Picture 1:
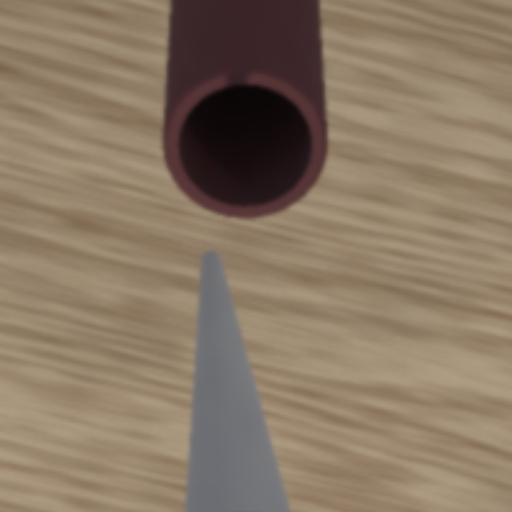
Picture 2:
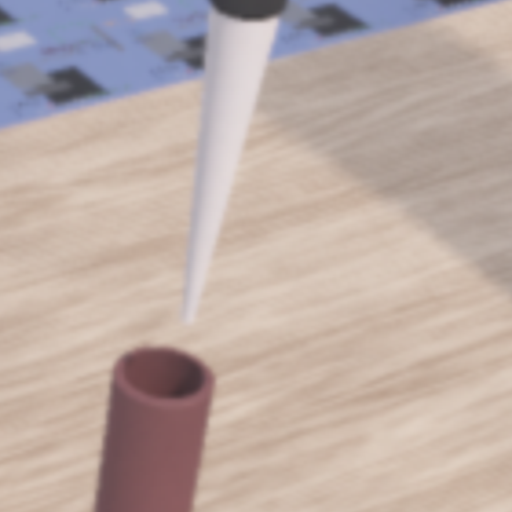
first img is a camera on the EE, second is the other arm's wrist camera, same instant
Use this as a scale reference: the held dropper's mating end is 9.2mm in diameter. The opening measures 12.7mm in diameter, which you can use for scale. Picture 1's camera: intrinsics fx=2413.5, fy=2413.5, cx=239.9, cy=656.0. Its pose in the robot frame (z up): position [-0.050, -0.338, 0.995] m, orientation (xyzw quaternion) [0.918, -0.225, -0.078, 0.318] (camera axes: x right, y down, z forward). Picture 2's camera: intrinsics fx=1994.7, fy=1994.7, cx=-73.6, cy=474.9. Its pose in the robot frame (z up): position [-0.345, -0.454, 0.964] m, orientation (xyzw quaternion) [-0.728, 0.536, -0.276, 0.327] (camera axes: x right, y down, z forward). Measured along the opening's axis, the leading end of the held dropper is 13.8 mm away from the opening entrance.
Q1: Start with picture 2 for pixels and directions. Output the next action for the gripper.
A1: Swing the held dropper's rear end 3° toward the camera, pivoting on its tip. Move the held dropper 0.0021 m left and 0.0051 m away from the camera. Then guide it straight in.
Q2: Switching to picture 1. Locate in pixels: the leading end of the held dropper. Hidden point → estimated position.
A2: (211, 259)
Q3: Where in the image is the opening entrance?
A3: (245, 146)
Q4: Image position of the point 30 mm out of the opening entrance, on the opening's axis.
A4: (246, 306)
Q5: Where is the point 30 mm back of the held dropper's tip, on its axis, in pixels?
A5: (229, 434)
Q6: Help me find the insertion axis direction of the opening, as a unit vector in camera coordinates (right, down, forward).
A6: [0.00, -0.62, 0.79]
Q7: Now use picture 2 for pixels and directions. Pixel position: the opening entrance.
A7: (164, 374)
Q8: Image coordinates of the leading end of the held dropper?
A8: (186, 320)
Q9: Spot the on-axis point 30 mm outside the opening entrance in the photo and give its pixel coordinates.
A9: (190, 205)
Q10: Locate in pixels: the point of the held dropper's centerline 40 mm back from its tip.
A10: (234, 67)
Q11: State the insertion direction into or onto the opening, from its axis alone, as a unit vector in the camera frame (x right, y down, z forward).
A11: [-0.05, 0.77, 0.63]
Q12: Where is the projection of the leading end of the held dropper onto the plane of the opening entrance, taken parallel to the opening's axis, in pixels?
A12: (174, 395)
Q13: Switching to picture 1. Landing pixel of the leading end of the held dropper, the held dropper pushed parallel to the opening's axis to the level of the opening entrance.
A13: (212, 189)
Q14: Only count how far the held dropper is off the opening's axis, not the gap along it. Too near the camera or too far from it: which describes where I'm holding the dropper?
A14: Too far from it.
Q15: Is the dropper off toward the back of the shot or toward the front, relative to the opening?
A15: Toward the back
